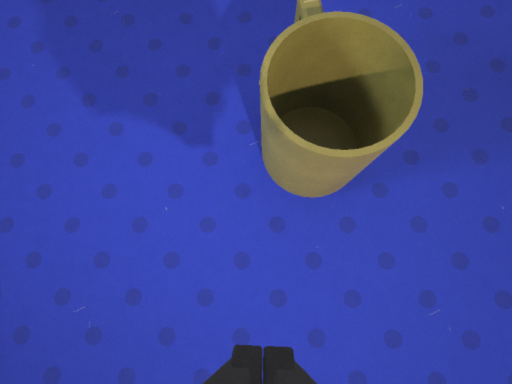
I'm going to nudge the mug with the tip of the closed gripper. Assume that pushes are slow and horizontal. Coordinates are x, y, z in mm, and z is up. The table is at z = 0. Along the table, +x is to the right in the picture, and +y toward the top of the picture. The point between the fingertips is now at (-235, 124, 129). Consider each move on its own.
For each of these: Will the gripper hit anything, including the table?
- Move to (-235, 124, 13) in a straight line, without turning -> No
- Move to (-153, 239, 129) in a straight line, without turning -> No
